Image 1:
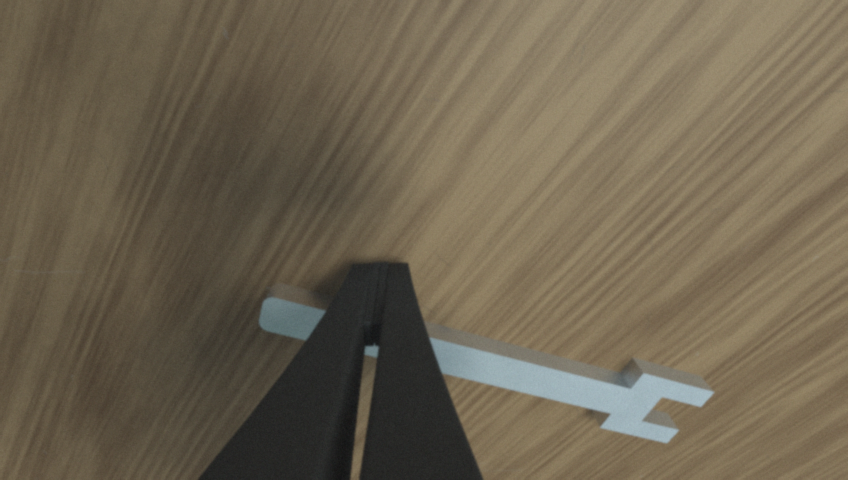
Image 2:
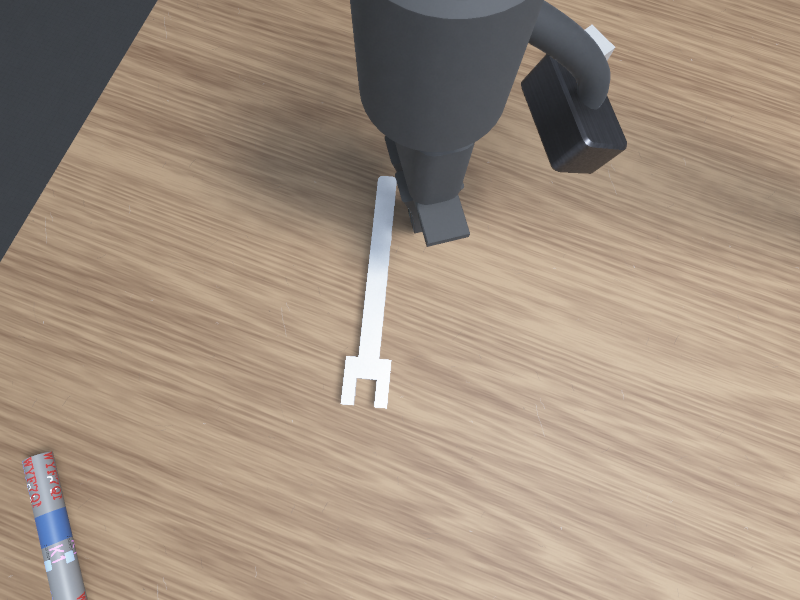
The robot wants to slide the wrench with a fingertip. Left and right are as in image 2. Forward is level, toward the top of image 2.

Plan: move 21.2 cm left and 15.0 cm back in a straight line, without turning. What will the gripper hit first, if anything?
The wrench
